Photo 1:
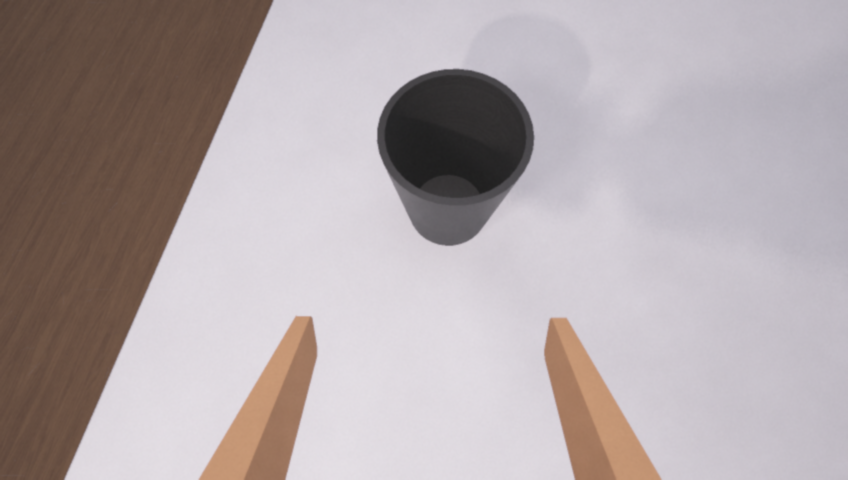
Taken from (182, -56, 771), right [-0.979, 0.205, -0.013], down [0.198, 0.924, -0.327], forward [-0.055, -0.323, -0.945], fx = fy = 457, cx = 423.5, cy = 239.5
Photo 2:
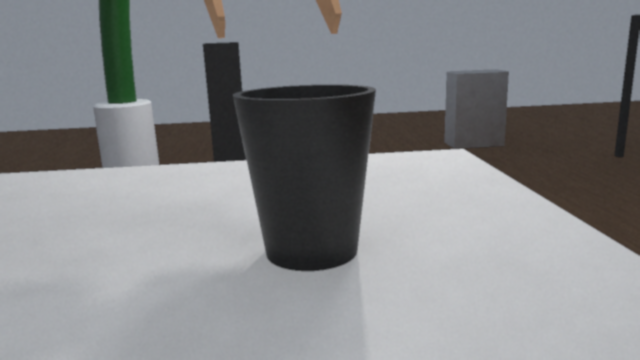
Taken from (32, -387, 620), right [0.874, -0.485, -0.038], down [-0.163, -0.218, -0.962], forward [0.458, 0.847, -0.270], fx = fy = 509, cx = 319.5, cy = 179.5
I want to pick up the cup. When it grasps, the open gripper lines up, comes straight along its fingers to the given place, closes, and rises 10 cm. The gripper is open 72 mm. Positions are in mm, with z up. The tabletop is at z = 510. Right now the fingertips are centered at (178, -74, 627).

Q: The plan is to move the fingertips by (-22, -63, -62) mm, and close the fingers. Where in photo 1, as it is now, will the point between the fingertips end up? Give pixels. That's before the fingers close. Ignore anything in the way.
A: (446, 212)

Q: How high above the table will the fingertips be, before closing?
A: 55 mm

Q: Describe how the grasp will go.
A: It slips out as the fingers close.

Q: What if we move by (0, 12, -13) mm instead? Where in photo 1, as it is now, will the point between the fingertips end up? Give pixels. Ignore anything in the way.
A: (438, 376)

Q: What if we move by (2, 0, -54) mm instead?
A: (425, 352)
